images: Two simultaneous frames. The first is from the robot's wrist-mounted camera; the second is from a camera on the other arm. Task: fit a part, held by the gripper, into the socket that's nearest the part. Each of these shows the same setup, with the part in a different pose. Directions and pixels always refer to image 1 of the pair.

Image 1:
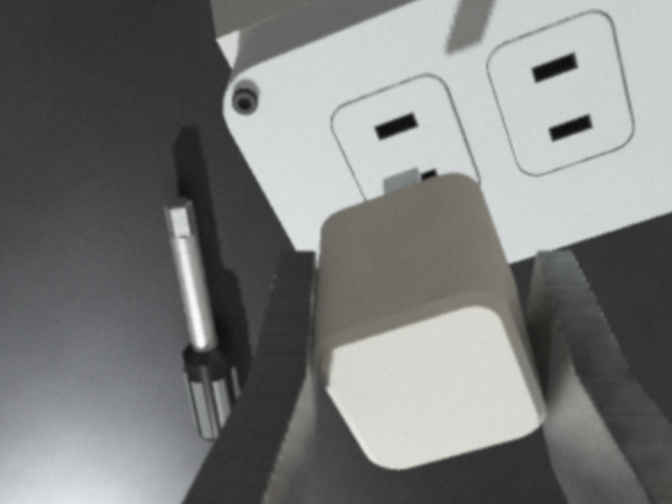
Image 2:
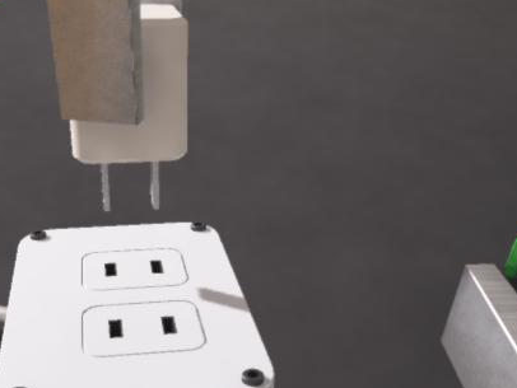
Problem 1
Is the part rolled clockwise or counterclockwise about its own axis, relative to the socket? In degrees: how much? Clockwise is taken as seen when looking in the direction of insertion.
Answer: 0°
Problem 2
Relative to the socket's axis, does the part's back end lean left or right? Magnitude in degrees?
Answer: 0°
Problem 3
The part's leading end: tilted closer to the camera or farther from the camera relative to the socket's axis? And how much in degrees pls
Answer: 0°
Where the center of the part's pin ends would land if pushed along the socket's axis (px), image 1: (408,154)

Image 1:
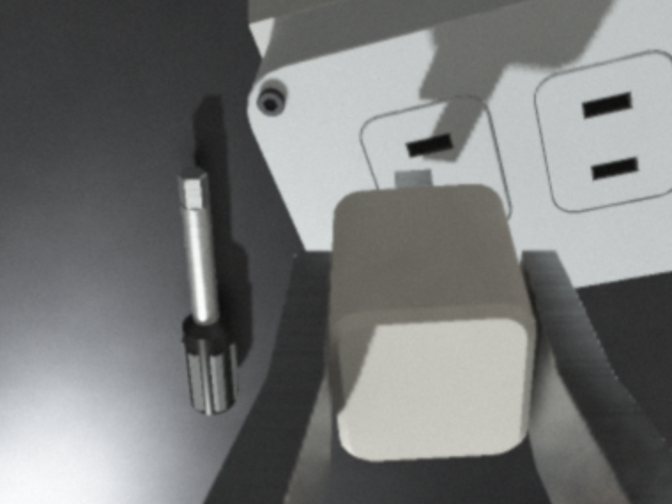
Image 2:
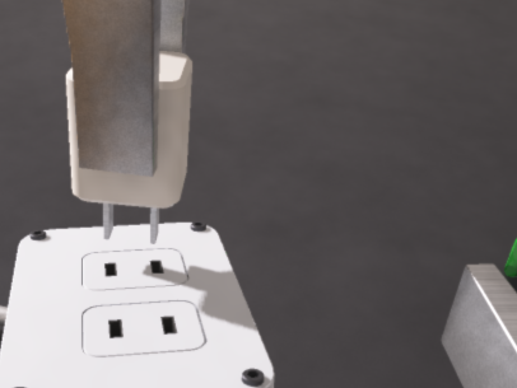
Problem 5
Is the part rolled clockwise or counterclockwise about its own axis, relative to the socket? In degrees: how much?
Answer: 13° clockwise
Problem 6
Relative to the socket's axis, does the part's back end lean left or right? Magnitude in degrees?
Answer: 5° right
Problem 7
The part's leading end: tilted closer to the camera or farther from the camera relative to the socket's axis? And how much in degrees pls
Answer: 4° farther
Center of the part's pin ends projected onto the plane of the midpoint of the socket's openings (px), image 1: (414,181)

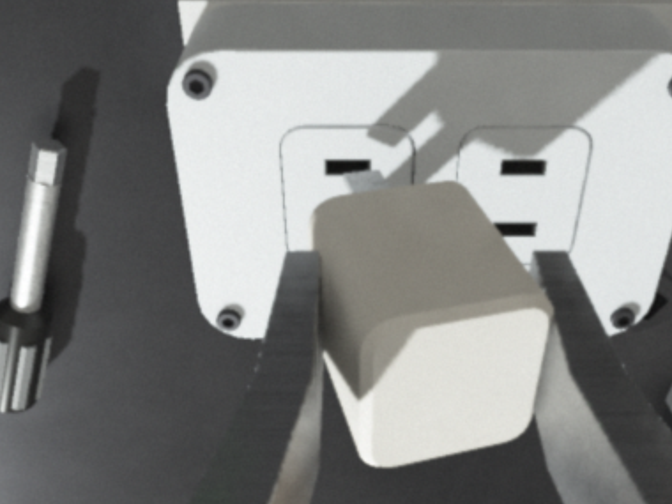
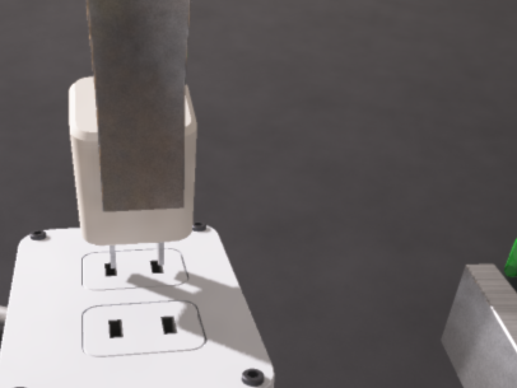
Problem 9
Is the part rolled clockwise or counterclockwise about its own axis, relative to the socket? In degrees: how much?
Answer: 0°
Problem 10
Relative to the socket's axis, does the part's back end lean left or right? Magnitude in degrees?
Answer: 15° right
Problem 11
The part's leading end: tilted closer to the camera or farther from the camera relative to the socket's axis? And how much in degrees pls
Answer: 0°
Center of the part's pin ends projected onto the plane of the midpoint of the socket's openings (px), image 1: (360,195)

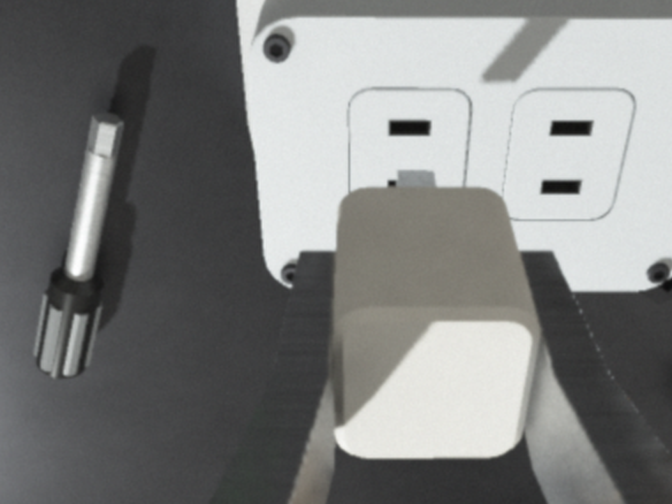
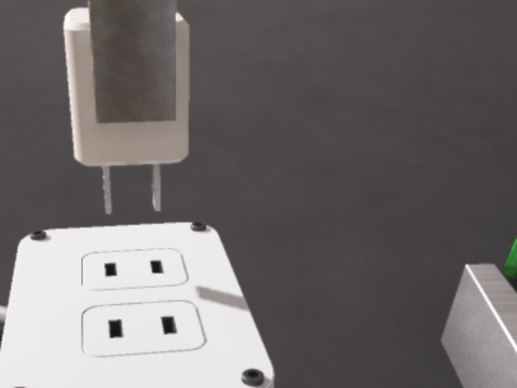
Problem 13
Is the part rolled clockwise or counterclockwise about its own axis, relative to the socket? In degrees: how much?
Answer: 0°
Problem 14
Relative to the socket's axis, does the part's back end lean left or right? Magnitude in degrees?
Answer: 0°
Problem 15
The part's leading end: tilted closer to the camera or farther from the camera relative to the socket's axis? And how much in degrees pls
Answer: 0°
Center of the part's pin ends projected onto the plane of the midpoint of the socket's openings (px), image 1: (408,156)
